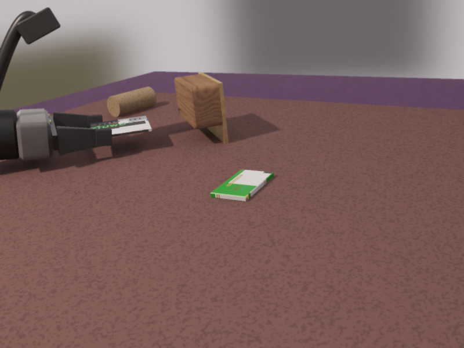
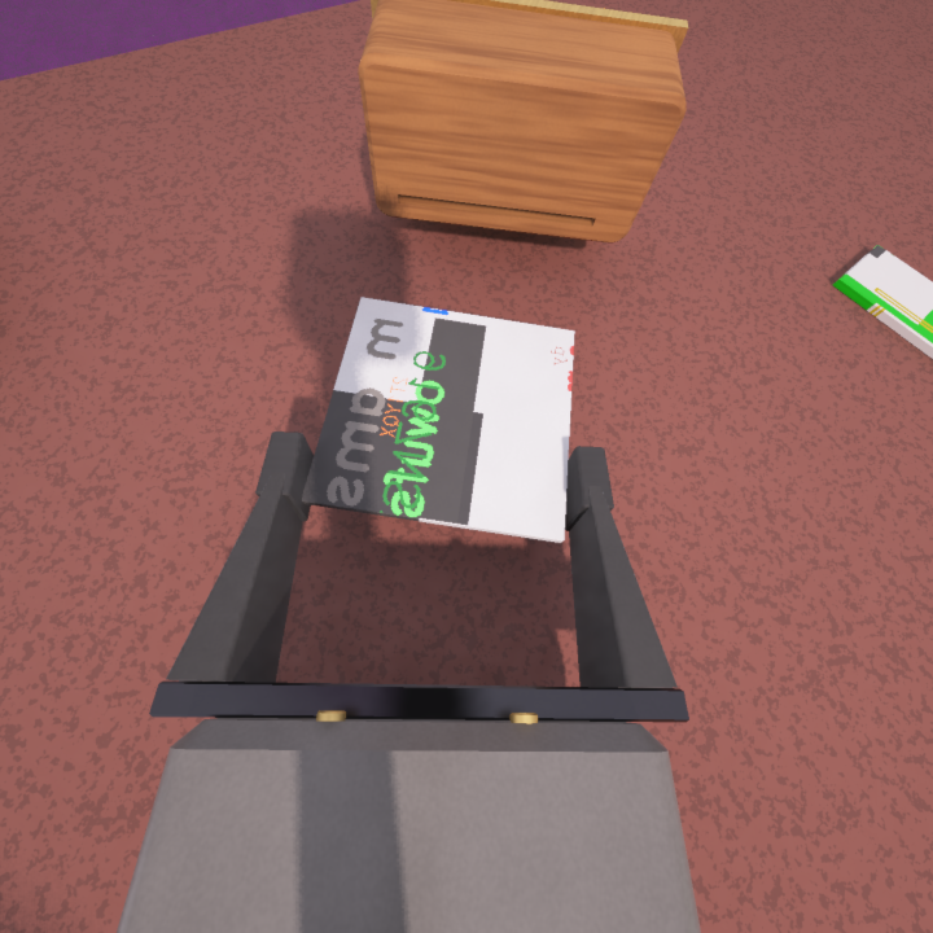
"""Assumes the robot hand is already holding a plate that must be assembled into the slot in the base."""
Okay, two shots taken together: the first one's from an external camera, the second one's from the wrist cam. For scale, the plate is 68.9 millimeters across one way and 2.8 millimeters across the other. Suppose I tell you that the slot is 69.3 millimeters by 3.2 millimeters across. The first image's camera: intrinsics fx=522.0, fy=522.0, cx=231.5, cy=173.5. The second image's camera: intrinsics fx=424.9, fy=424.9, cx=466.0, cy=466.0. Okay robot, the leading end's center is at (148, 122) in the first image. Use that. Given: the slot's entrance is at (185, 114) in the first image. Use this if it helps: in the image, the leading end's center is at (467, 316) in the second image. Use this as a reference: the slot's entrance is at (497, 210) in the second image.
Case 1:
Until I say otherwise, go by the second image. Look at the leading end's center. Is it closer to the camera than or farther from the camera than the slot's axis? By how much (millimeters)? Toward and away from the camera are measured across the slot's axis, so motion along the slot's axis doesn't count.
4.5 mm farther
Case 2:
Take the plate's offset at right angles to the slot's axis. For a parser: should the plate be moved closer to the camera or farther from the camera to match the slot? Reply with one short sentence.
It should be moved closer to the camera.
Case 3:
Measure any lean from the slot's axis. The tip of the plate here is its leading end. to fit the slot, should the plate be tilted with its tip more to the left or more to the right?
left
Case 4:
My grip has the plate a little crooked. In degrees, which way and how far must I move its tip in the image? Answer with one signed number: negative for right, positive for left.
3°
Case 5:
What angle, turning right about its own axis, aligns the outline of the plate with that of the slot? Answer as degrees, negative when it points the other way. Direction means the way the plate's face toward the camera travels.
0
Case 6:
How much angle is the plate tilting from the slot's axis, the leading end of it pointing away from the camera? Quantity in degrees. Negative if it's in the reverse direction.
0
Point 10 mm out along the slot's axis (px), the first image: (176, 115)
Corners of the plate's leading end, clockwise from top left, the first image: (146, 115), (151, 128), (151, 131), (146, 117)
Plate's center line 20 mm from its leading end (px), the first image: (131, 125)
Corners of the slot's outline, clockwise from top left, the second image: (397, 194), (595, 218), (592, 226), (398, 203)
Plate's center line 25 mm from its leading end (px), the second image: (456, 382)
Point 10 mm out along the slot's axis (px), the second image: (495, 231)
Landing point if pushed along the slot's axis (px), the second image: (477, 220)
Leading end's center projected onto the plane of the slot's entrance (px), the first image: (184, 117)
